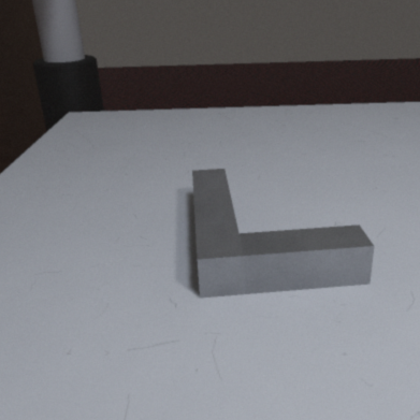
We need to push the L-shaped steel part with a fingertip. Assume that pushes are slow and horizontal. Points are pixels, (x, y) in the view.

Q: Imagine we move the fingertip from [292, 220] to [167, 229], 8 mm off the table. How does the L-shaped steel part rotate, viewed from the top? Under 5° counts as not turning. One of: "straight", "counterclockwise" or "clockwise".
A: counterclockwise
